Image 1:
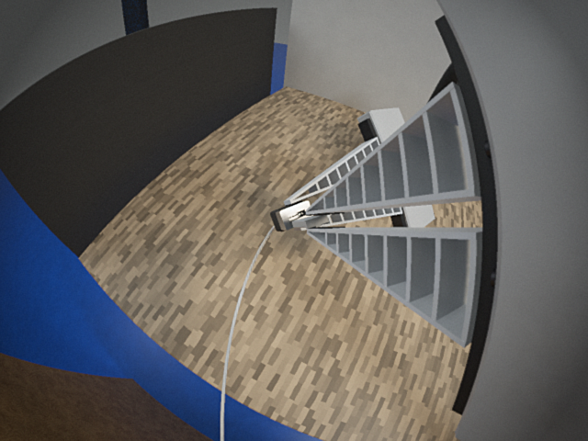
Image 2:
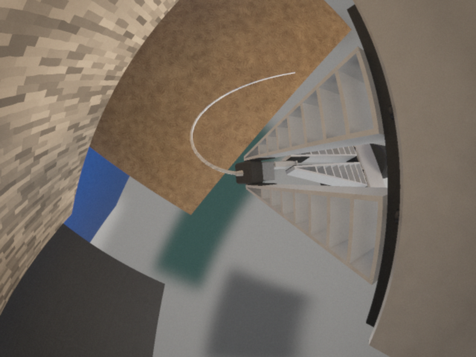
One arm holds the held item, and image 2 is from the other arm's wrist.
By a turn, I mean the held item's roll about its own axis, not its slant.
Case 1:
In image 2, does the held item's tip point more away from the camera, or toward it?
Toward

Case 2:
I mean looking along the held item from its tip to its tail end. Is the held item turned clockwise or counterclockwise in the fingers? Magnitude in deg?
13° clockwise
